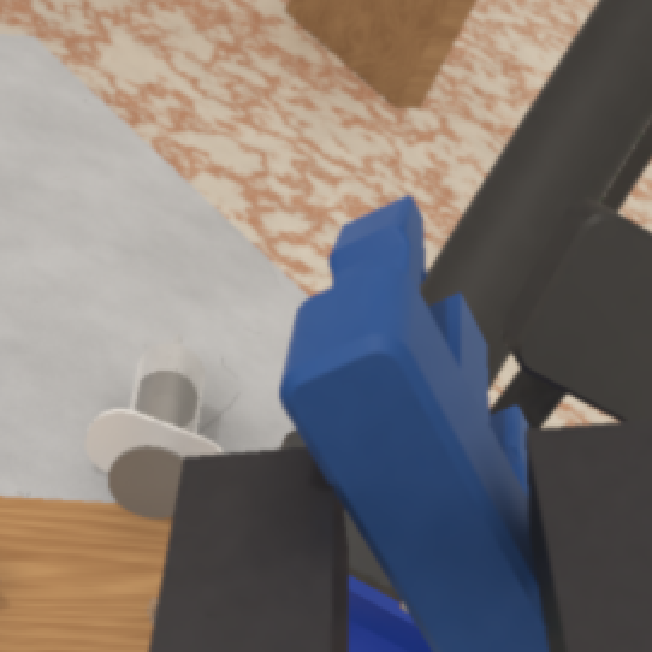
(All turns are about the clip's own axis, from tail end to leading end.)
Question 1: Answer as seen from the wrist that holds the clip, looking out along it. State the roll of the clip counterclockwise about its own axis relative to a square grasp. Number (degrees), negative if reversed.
22
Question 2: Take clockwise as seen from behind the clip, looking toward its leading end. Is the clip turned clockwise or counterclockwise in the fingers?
counterclockwise
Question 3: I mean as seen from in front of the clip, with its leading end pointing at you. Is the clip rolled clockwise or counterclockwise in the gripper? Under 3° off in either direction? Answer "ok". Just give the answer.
clockwise
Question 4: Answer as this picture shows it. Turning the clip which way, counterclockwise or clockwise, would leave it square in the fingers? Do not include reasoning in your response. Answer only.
clockwise
